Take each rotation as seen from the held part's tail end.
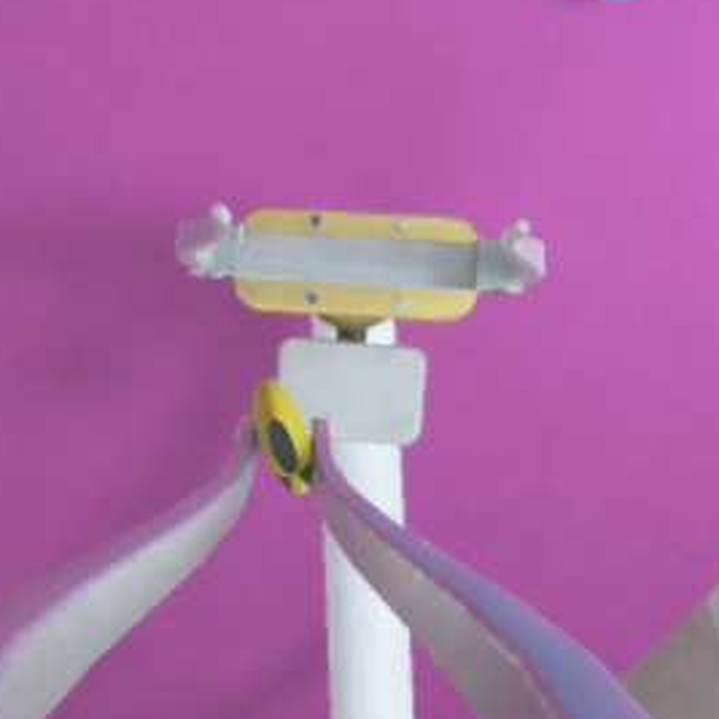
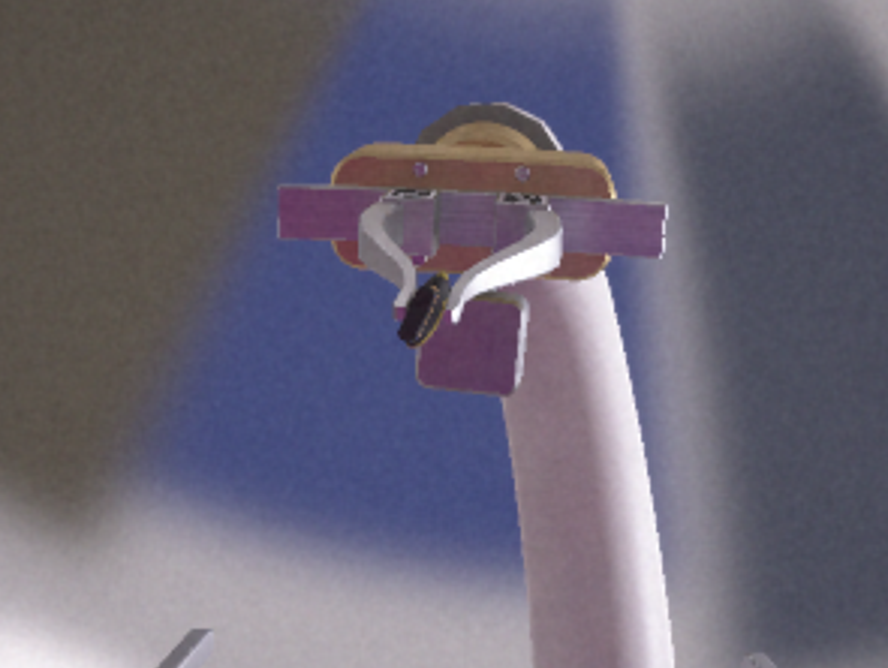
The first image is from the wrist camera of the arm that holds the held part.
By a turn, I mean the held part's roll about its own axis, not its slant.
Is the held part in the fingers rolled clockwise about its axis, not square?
No

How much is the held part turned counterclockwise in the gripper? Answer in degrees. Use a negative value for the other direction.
+22

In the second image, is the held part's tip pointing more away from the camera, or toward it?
Toward
